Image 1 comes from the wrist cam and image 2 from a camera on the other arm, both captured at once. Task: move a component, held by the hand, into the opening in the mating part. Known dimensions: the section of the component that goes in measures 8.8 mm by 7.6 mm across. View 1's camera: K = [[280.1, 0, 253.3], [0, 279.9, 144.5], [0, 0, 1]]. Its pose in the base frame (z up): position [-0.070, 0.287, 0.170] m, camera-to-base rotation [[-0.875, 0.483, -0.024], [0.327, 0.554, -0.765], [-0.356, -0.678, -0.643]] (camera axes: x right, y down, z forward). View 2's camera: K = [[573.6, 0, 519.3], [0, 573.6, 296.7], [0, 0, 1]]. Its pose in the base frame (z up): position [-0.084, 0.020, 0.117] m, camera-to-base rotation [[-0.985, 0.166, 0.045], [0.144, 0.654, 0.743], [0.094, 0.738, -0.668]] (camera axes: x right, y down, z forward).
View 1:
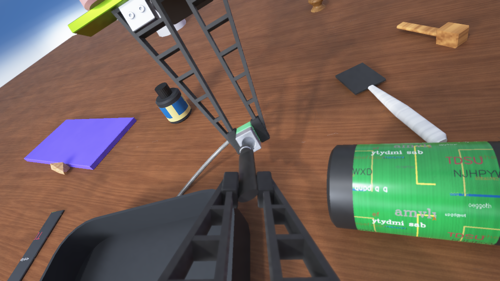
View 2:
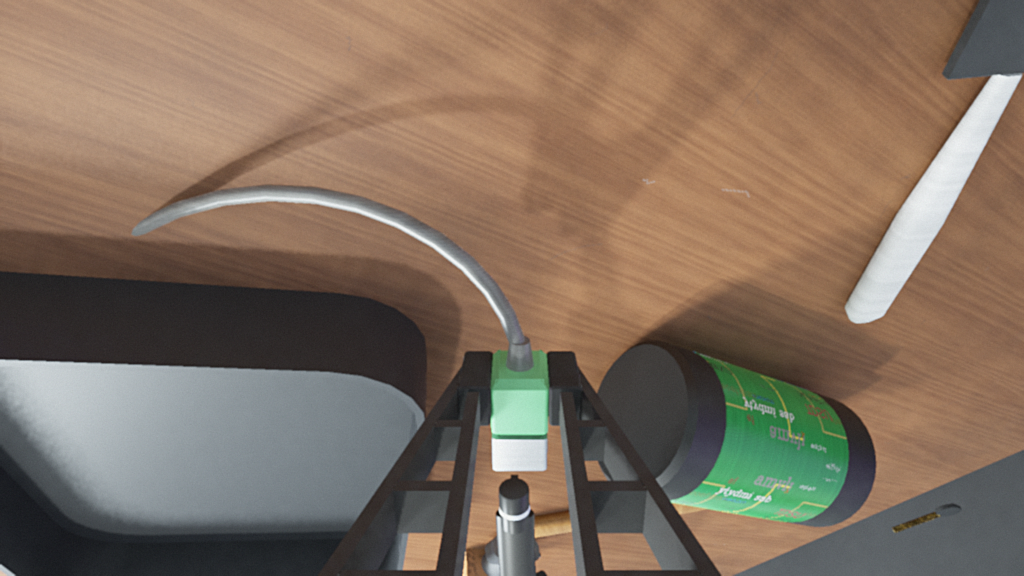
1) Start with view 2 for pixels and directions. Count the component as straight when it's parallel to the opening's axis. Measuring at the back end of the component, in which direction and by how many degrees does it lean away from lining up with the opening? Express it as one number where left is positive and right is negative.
-2°
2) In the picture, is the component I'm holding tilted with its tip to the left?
Yes
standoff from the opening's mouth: 11 mm
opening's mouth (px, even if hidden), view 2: (519, 449)
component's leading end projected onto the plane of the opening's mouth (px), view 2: (513, 452)
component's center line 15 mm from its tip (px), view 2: (515, 532)
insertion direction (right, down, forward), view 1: [-0.03, -0.35, 0.94]
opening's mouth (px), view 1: (248, 143)
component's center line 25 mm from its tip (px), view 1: (246, 165)
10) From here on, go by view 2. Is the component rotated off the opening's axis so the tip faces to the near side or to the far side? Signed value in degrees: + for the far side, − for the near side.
1
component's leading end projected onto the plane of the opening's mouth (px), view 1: (245, 143)
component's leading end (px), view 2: (513, 488)
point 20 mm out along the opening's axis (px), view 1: (248, 155)
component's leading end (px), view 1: (245, 149)
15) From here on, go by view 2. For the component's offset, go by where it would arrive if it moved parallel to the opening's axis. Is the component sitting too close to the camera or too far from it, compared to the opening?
Too close
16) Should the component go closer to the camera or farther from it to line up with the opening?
Farther
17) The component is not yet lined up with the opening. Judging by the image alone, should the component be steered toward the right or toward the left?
Toward the right
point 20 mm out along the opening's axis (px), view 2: (519, 510)
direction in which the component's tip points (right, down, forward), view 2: [-0.03, -0.90, -0.43]
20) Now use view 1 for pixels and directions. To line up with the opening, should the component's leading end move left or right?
right
